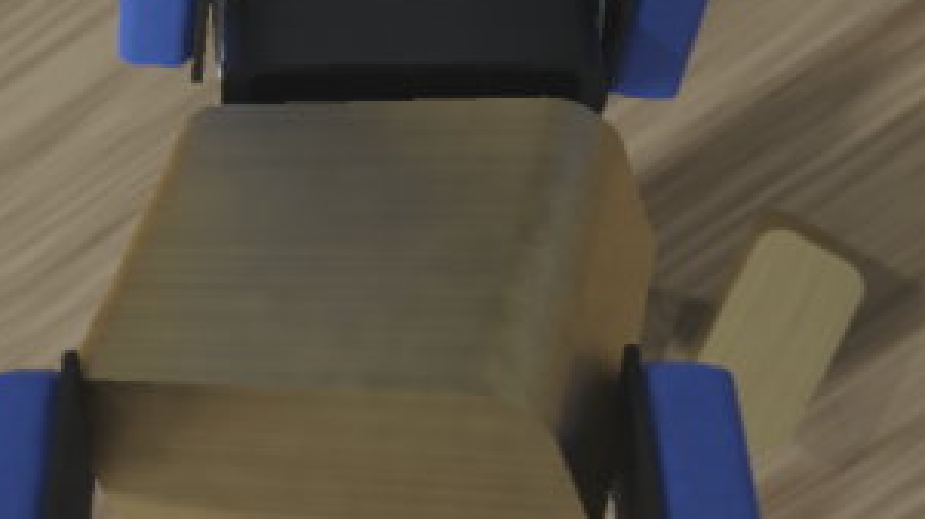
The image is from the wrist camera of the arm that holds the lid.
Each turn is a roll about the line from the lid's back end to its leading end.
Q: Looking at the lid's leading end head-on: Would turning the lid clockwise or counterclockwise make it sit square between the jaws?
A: counterclockwise
